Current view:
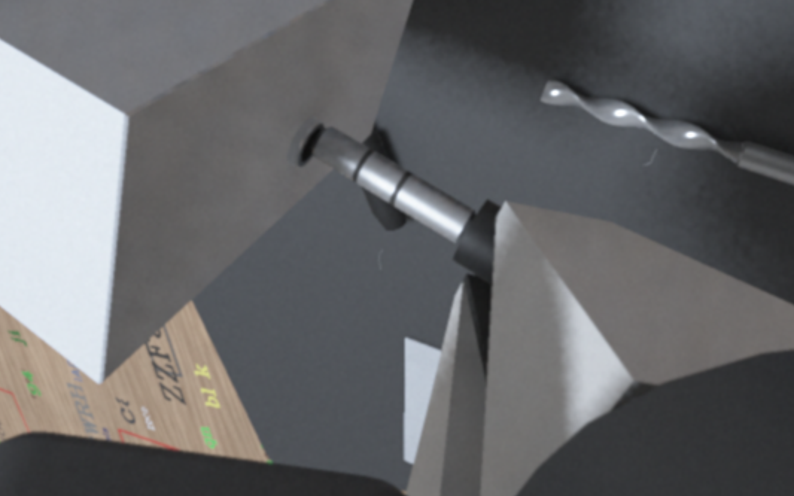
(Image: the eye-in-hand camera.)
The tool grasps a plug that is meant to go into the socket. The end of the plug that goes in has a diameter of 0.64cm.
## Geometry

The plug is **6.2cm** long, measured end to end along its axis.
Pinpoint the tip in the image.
(319, 139)

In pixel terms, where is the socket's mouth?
(311, 145)

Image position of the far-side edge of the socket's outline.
(316, 147)

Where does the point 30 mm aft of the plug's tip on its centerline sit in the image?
(470, 229)

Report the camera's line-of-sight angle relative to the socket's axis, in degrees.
72.0 degrees

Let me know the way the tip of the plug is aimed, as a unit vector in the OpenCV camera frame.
[-0.81, -0.47, 0.36]

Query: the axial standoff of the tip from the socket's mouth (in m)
0.000 m

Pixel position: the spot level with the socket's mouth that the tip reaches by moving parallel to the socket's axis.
(318, 138)

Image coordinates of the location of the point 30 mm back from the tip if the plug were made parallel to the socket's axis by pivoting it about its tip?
(473, 223)

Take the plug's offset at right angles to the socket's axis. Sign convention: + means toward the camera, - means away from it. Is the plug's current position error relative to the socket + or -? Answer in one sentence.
The error is -.

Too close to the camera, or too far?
Too far.

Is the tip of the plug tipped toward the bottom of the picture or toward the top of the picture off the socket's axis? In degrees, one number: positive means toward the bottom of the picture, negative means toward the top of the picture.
-2.2

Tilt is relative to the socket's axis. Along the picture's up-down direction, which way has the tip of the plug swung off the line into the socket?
Upward

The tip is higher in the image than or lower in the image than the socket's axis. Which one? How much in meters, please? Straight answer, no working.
higher, 0.002 m
